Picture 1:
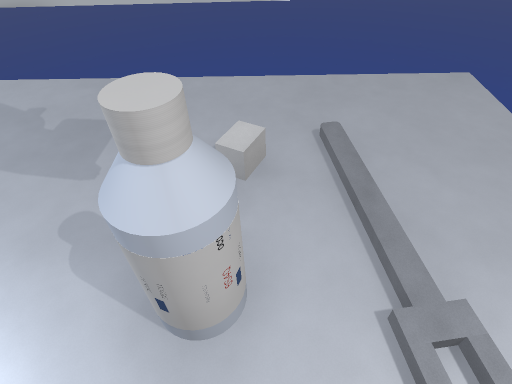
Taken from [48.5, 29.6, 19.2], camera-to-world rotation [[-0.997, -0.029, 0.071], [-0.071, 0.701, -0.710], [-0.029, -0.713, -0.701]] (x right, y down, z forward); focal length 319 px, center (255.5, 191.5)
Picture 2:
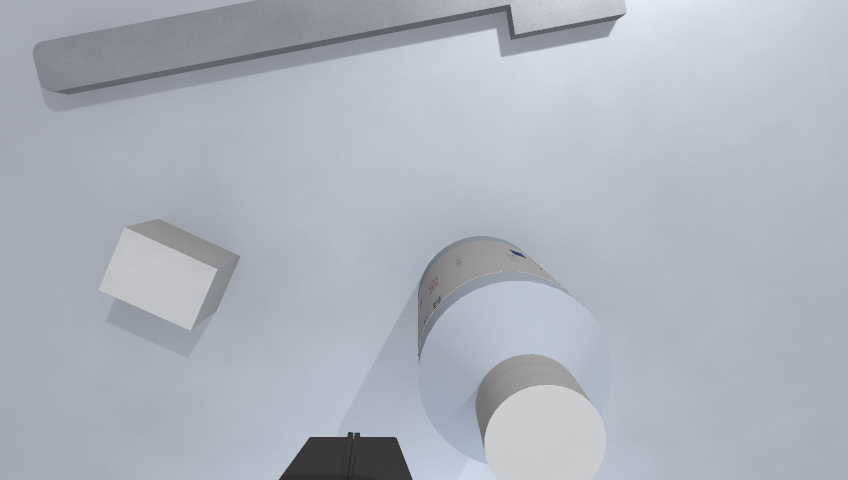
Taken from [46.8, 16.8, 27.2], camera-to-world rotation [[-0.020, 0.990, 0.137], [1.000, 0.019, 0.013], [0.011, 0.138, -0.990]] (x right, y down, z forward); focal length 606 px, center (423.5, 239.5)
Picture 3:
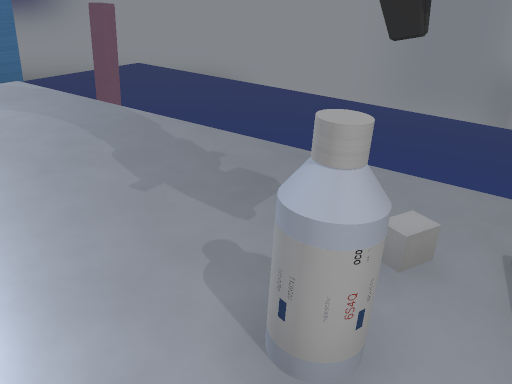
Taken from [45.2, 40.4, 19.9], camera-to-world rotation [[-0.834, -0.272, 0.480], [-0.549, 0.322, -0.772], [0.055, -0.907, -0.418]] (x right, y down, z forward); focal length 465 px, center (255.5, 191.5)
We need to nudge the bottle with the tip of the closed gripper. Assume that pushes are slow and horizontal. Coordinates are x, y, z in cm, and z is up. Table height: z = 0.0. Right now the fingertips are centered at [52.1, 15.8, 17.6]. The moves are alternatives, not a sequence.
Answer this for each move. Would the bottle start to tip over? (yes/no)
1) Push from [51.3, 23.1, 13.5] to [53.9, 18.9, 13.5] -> yes
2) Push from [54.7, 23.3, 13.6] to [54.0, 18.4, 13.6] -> yes
